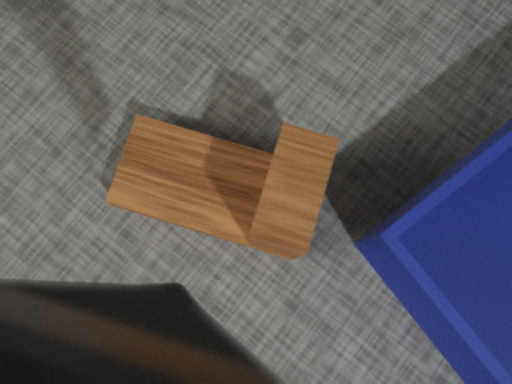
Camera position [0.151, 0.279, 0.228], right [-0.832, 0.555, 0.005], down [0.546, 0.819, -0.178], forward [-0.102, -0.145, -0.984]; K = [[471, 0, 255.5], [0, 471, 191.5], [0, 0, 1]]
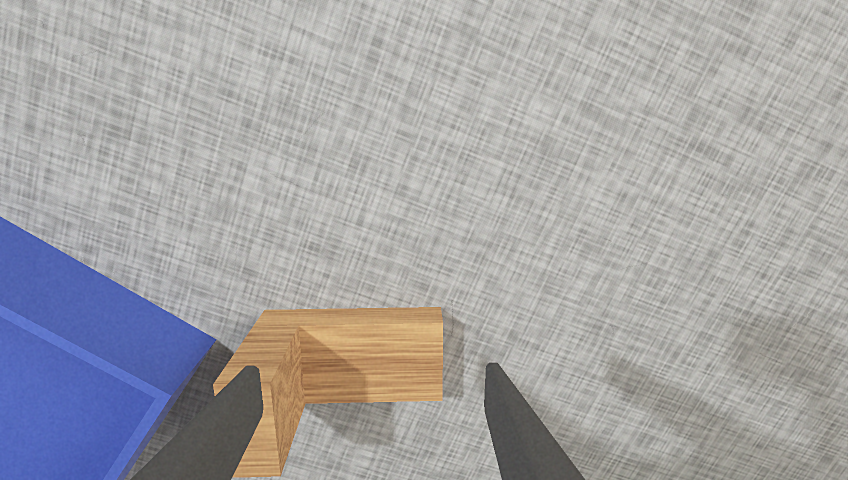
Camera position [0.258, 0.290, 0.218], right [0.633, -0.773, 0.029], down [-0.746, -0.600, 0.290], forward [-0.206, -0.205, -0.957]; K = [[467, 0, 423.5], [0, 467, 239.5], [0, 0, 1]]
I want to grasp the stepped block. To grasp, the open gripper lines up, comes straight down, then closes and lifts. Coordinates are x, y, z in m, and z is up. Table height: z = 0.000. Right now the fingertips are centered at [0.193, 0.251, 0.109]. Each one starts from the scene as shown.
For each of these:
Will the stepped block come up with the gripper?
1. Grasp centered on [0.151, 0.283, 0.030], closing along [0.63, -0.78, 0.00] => No.
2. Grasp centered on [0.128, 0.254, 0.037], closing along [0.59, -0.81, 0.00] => Yes.
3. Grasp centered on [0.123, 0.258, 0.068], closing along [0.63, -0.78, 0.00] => No.
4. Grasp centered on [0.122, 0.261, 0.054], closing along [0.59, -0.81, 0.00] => Yes.
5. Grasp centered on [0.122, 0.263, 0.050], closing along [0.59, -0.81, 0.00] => Yes.
